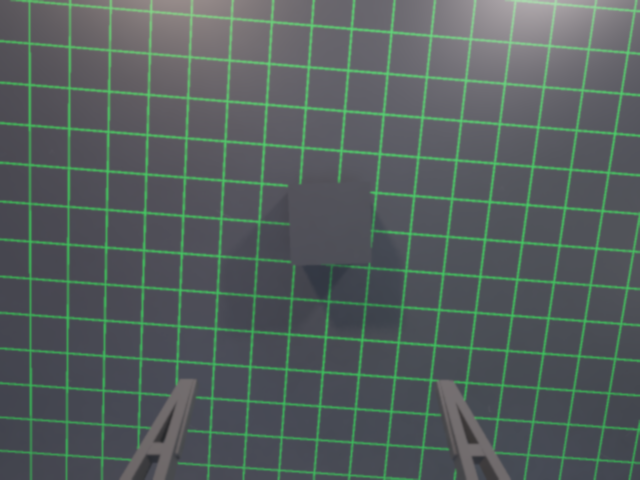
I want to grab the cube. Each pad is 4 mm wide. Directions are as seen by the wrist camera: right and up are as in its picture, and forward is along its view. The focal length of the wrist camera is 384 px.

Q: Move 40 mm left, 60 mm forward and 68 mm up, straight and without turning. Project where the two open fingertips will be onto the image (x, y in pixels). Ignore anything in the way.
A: [155, 201] and [318, 203]

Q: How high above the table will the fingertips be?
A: 26 mm

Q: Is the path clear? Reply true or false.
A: false
